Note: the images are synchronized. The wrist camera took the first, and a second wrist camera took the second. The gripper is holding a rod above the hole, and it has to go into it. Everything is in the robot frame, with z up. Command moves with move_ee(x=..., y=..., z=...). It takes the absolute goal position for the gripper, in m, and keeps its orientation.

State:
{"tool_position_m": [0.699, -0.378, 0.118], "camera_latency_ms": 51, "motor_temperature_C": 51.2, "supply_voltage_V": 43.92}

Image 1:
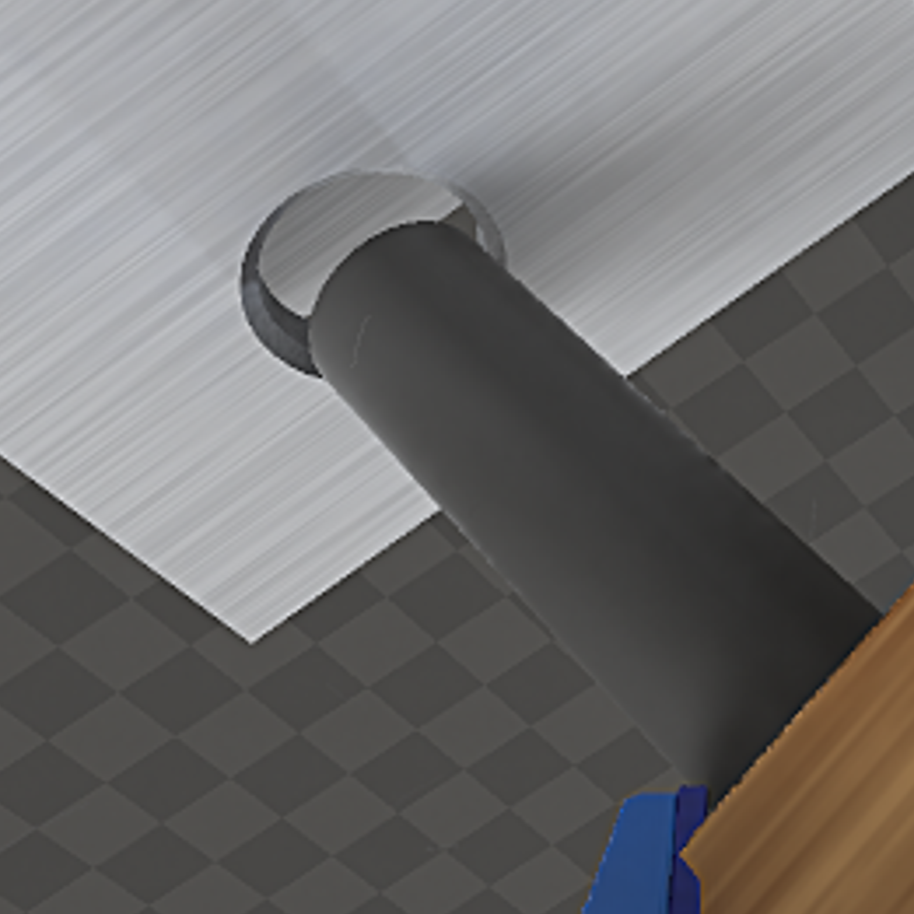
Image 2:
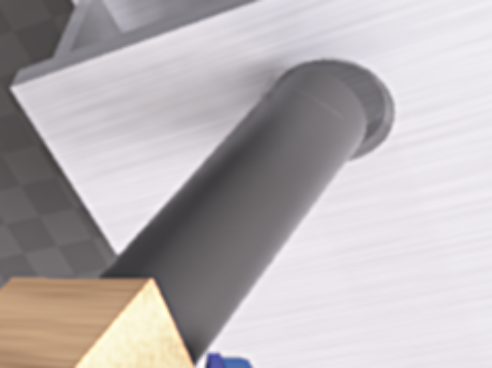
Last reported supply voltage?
43.92 V
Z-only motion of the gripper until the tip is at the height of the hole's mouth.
move_ee(x=0.699, y=-0.378, z=0.116)
